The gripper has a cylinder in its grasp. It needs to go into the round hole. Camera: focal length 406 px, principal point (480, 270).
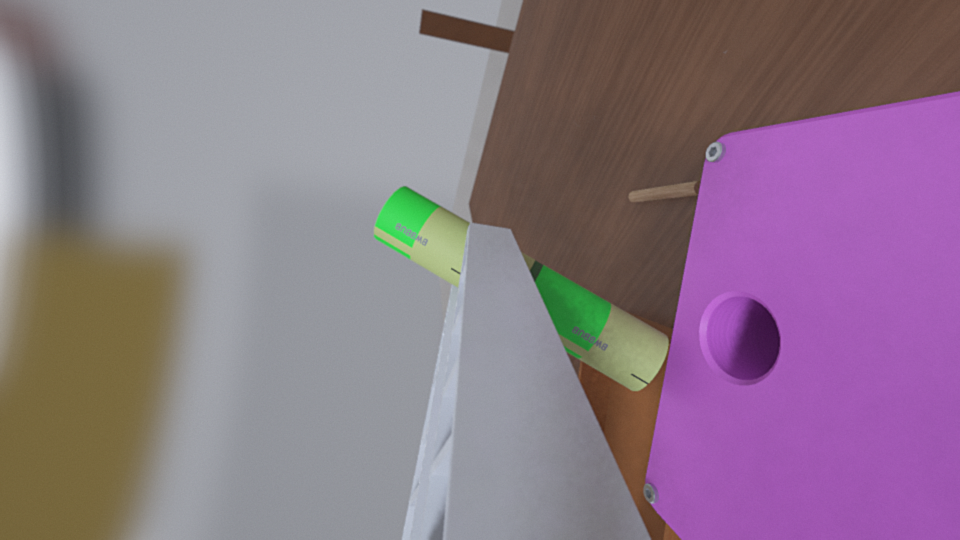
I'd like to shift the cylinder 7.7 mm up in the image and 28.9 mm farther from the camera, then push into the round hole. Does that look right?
No. That move goes the wrong way. Swing the cylinder's back end 30 degrees down in the image and 15 degrees closer to the camera, pivoting on its tip. Shift the cylinder 7.7 mm up in the image and 28.9 mm closer to the camera. Then push it straight in.
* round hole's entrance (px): (735, 337)
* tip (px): (647, 362)
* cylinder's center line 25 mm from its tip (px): (581, 323)
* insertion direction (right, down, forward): [0.96, 0.07, 0.26]
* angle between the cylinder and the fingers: 117 degrees
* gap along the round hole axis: 5.9 mm
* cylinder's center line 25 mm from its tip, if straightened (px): (579, 361)
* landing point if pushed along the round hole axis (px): (662, 362)
